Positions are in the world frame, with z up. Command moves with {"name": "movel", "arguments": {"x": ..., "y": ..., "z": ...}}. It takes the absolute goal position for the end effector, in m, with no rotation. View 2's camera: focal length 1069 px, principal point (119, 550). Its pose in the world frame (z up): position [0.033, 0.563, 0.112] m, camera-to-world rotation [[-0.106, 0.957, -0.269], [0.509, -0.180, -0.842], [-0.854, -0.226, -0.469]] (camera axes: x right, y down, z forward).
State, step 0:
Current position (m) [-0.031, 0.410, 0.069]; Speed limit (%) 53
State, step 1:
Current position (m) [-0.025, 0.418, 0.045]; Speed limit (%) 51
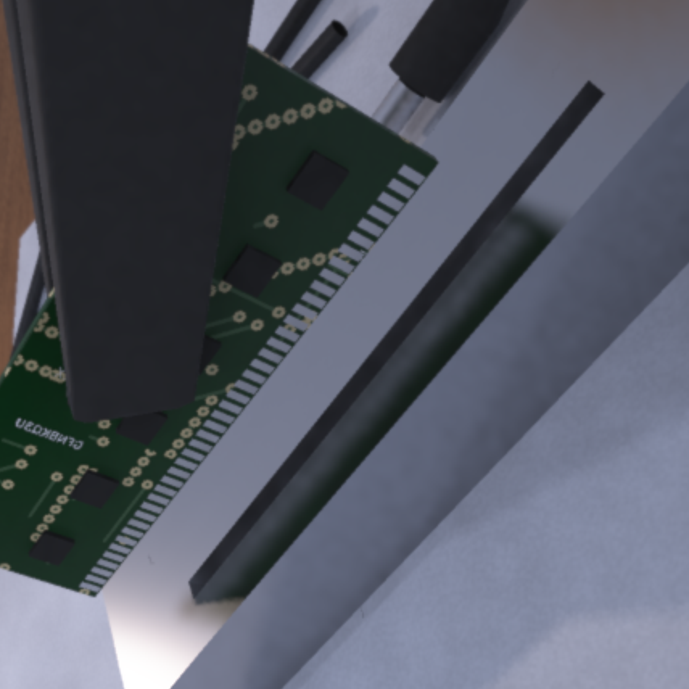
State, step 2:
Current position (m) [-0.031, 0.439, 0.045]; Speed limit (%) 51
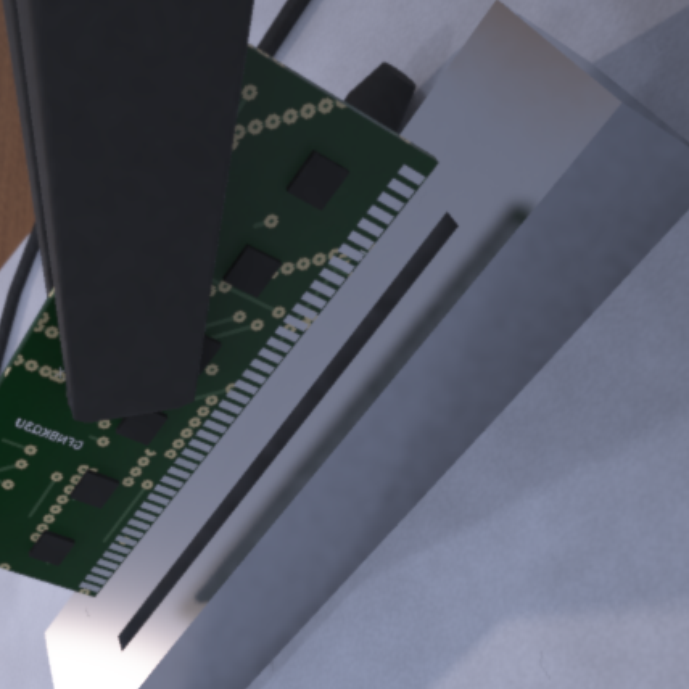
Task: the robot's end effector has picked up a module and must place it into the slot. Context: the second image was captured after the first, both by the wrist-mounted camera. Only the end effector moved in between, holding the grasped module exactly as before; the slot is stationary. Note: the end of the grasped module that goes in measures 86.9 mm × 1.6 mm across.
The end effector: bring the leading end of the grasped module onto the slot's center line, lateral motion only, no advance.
{"name": "movel", "arguments": {"x": -0.026, "y": 0.435, "z": 0.045}}
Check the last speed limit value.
51%
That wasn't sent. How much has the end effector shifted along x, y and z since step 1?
[-0.006, 0.021, 0.000]
